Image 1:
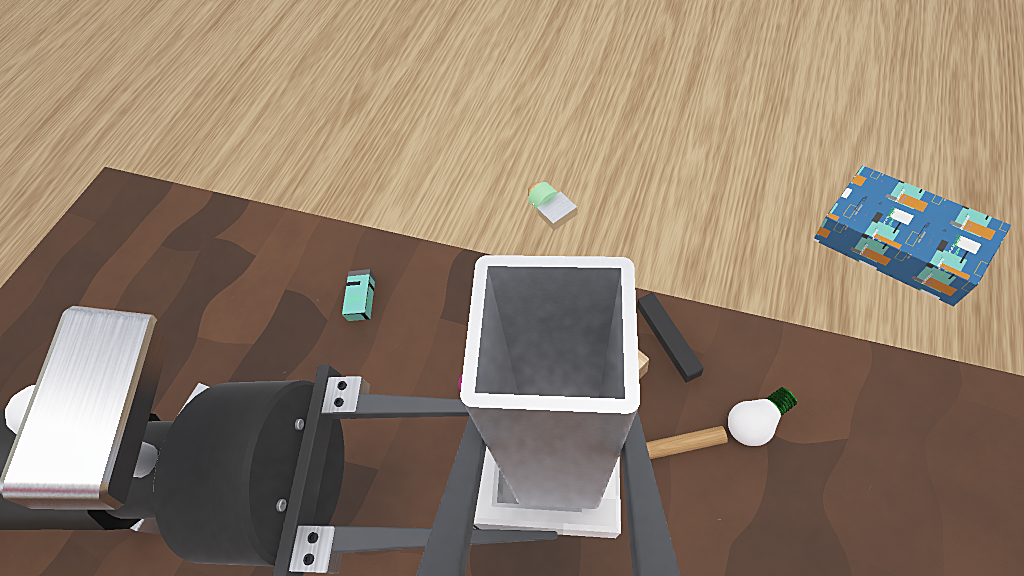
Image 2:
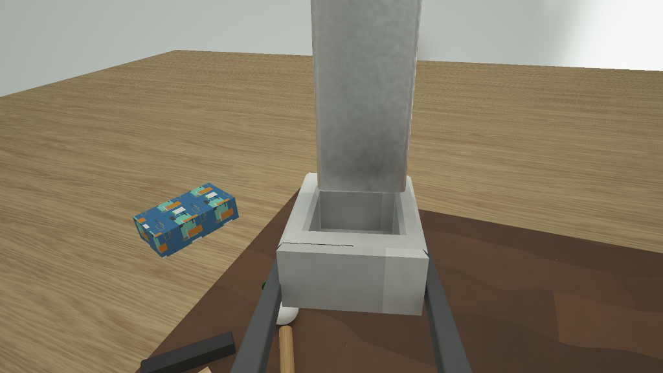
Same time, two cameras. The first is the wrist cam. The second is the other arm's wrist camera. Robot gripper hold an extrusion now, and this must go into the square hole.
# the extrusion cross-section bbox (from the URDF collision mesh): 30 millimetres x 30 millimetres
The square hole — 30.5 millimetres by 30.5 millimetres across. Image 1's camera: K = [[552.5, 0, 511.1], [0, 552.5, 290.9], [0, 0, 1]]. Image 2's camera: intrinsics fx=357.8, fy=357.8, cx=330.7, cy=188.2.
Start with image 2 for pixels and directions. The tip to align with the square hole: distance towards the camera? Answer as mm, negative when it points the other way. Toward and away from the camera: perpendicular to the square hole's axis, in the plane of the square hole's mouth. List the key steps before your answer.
Tip at (361, 172), square hole at (355, 207)
Gap along the axis ≈ 10.4 mm
Pushed straight in, it lands at (361, 197)
Its miss has a component of 10.1 px away from the camera
Scale that way ≈ 1.28 px/mm
Offset = 10.1 / 1.28 = 7.9 mm
Answer: +7.9
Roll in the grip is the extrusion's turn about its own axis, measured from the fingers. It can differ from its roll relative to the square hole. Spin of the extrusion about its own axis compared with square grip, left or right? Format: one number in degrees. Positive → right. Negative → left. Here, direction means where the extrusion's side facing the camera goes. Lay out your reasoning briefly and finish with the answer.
Across its tip, its midline runs from (322, 171) to (402, 173)
Square in the fingers, that would run from (322, 171) to (402, 173)
So it's rolled about 0°
Answer: 0
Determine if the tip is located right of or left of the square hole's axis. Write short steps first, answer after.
Tip at (361, 172), square hole at (355, 207)
Gap along the axis ≈ 10.4 mm
Pushed straight in, it lands at (361, 197)
Its miss has a component of 5.6 px right
Scale that way ≈ 2.66 px/mm
Offset = 5.6 / 2.66 = 2.1 mm
Answer: Right
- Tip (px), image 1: (558, 463)
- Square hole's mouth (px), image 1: (538, 462)
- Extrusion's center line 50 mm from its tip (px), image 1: (556, 429)
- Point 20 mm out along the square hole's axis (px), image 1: (536, 451)
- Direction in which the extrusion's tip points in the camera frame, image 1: [0.09, 0.47, 0.88]
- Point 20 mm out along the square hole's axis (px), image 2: (356, 156)
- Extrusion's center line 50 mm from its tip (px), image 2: (365, 25)
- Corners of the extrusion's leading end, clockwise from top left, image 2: (326, 156), (399, 158), (406, 192), (316, 189)
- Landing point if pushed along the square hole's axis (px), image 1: (558, 469)
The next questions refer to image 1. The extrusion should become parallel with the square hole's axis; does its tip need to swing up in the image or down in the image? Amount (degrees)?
0°
